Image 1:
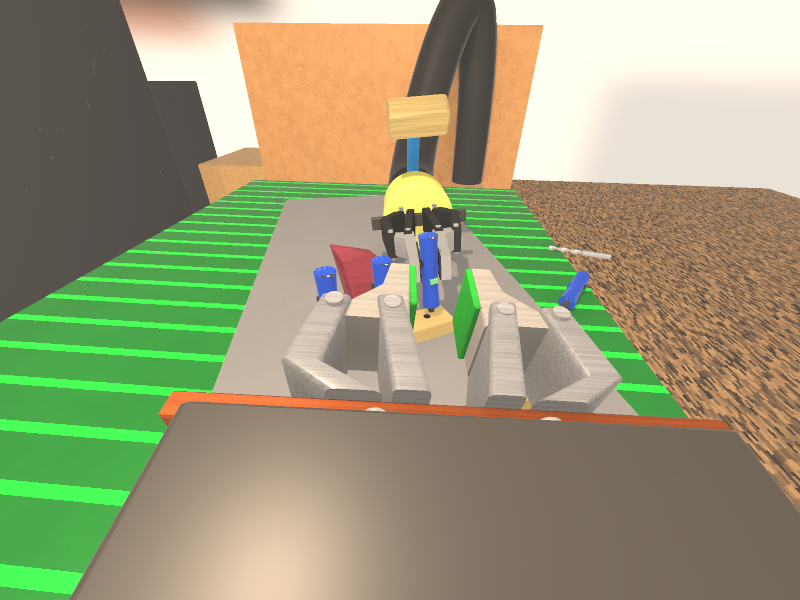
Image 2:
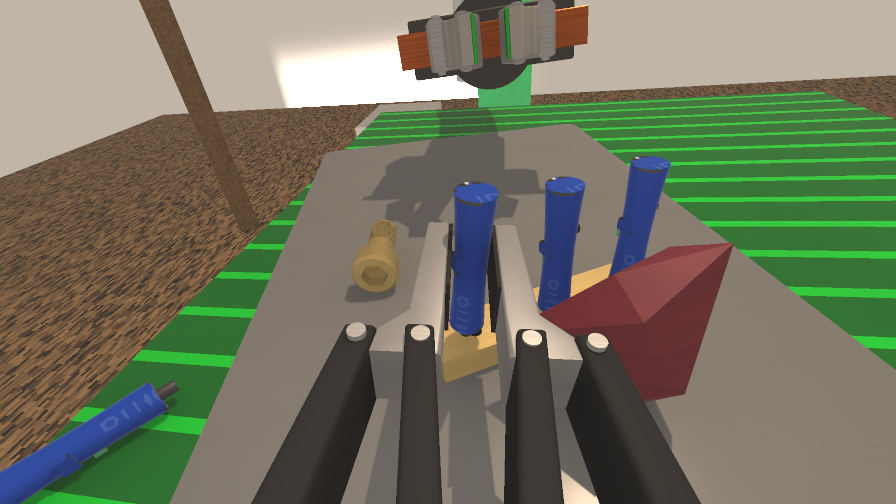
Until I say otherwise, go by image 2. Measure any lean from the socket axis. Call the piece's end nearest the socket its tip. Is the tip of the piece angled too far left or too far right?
Too far left

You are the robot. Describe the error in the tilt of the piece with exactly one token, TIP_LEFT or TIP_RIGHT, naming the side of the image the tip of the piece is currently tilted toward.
TIP_LEFT

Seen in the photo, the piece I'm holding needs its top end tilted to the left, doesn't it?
Yes

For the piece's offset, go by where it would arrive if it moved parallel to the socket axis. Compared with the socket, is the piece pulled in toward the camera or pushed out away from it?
Pulled in

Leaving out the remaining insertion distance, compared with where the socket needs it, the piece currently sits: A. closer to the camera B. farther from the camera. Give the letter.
A

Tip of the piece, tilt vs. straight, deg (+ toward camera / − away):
-2°

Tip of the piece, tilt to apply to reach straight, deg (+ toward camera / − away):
2°

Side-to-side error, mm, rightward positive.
-4 mm
